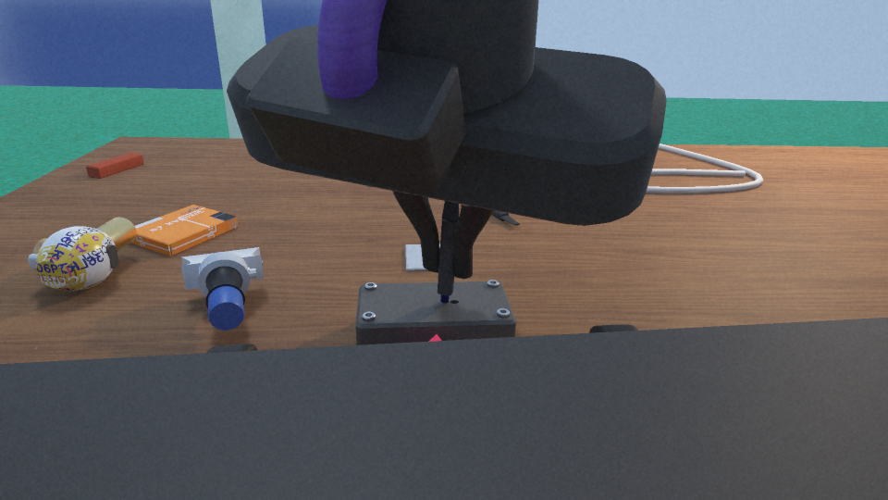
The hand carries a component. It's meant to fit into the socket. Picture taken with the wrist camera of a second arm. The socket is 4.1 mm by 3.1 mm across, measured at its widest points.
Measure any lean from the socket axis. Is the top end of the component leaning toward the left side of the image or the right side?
Right side
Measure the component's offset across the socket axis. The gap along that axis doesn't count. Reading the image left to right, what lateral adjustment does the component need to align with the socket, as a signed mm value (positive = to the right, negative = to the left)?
+4 mm
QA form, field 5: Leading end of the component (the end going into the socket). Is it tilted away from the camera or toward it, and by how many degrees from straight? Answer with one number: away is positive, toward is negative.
3°
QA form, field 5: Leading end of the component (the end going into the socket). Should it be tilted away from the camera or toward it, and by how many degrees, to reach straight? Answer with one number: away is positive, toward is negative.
-3°
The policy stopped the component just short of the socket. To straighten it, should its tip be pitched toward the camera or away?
Its tip should be pitched toward the camera.
